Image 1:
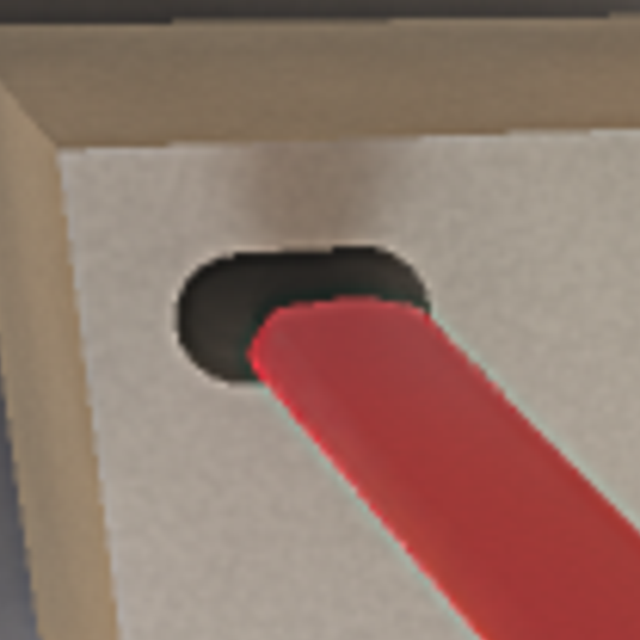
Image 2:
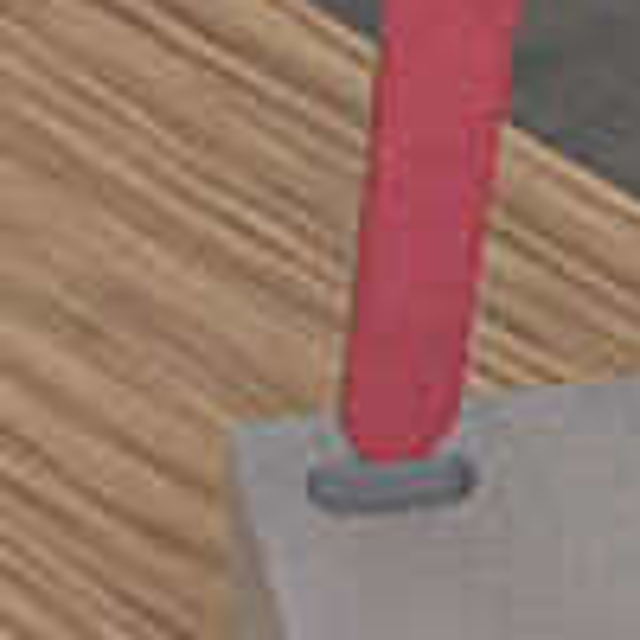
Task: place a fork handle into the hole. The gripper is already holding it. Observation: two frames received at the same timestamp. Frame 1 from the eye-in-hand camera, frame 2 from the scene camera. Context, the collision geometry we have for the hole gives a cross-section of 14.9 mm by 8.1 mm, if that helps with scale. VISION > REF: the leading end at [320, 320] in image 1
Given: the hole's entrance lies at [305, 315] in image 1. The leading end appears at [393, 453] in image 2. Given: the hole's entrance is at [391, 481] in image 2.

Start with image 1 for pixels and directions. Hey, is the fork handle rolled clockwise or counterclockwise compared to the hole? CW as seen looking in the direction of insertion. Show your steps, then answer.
Across its leading end, its midline runs from [266, 328] to [373, 312]
Matched to the hole, that would run from [266, 325] to [374, 315]
So it's rolled about 4° counterclockwise
So: counterclockwise

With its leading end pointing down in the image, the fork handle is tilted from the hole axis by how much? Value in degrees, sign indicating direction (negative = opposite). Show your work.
Leading end at [320, 320]
30 mm back along its center line: [506, 522]
If it were straight, that would be at [467, 469]
The difference has a component of 61.0 px down in the image
At about 18.36 px/mm, that's 61.0 / 18.36 = 3.3 mm
Its tail end leans asin(3.3 / 30) = 6° that way, so its leading end points up in the image
So: -6
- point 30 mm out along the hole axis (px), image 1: [447, 462]
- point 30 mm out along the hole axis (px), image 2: [395, 173]
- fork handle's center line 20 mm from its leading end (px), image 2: [417, 265]
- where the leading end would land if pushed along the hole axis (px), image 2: [393, 478]
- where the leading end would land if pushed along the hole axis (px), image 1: [309, 309]

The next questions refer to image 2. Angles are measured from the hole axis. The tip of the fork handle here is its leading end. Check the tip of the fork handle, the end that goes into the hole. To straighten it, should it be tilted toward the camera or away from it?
Toward the camera

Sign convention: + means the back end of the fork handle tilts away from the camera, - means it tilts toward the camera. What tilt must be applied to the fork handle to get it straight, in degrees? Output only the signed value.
+5
